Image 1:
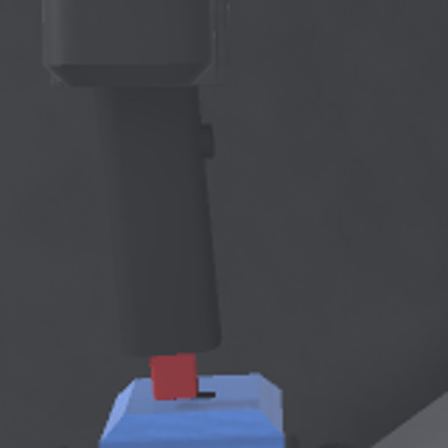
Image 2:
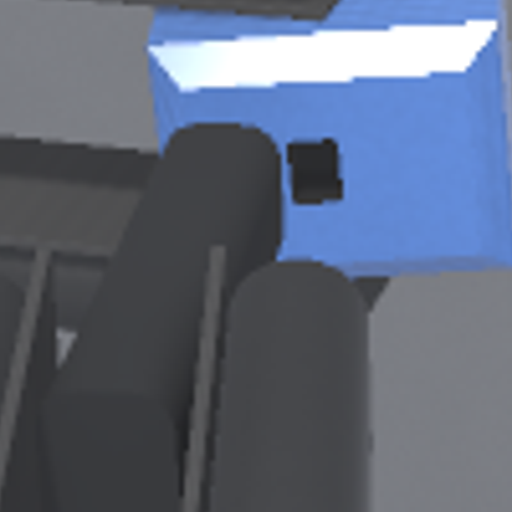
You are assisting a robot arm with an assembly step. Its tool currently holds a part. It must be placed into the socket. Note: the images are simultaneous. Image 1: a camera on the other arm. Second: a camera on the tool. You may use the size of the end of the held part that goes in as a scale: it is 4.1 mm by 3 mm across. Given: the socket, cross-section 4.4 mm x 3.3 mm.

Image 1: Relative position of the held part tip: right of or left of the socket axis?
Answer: left
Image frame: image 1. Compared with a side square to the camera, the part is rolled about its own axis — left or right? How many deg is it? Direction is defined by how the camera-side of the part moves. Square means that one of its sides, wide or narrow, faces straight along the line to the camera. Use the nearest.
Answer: Hard to tell from this view: somewhere between 11° left and 20° right. I'd look again from closer, or from another side.
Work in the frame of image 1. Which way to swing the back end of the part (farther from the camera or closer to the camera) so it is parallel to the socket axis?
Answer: farther
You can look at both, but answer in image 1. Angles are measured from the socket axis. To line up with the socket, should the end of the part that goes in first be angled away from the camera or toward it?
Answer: toward
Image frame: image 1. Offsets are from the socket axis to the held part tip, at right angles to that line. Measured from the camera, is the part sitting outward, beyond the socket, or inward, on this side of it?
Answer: Inward
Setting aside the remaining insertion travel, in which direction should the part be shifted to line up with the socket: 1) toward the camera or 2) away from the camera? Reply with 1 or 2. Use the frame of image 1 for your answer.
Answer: 2
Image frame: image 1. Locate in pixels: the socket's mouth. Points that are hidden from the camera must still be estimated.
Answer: (193, 395)
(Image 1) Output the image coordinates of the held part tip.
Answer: (176, 395)
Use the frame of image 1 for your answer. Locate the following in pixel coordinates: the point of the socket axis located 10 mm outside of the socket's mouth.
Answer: (188, 294)
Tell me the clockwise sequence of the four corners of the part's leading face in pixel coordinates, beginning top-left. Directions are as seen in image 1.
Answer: (156, 392), (199, 389), (196, 398), (153, 401)
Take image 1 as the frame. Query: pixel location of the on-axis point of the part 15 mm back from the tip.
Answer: (161, 240)
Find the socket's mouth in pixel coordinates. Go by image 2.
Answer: (314, 172)
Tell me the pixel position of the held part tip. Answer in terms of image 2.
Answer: (236, 164)
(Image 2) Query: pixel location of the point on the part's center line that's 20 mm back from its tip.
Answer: (180, 297)
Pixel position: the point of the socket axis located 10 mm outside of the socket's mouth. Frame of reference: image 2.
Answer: (305, 242)
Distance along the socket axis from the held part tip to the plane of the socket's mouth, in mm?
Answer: 1 mm
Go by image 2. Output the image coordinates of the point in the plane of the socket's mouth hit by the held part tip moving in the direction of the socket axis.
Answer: (237, 157)
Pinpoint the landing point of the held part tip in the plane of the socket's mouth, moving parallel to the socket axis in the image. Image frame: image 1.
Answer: (177, 406)
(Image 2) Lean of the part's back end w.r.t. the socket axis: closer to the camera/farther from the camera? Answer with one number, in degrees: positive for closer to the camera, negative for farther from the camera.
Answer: 2
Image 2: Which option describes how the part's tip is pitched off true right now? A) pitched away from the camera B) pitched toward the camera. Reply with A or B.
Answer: A
